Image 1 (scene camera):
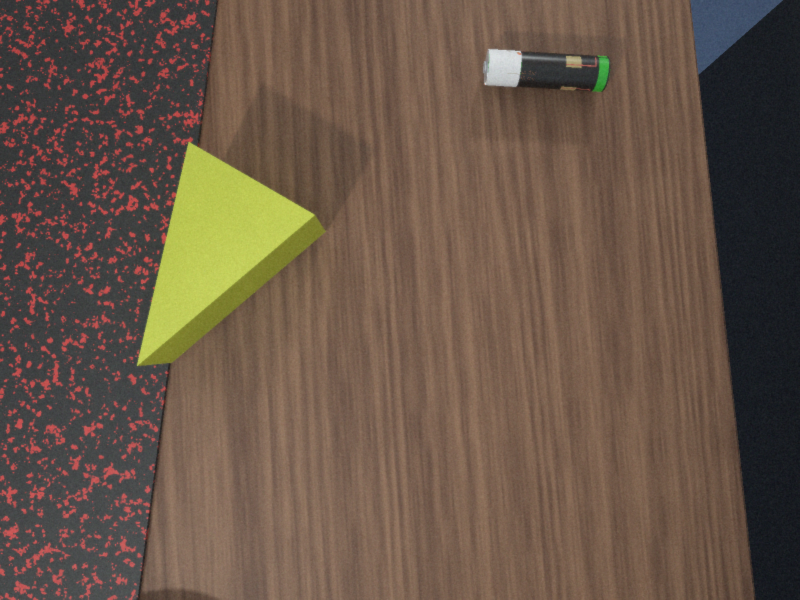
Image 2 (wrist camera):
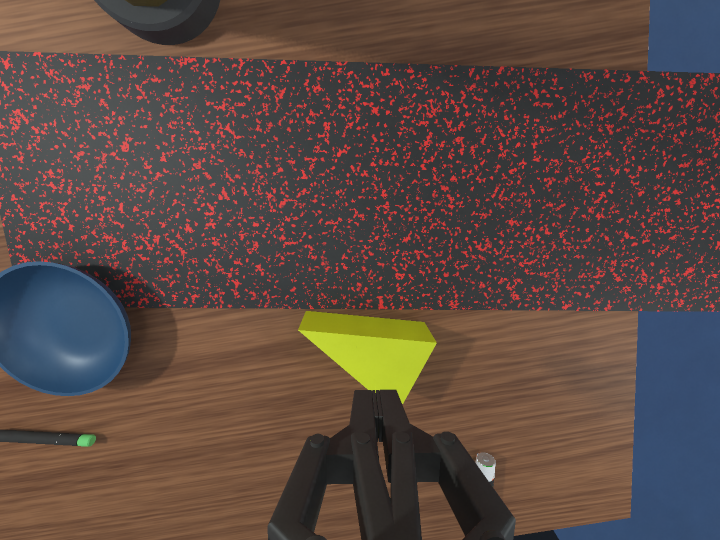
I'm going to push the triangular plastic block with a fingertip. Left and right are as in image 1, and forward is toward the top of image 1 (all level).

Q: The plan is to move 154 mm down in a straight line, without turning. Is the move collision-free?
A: No
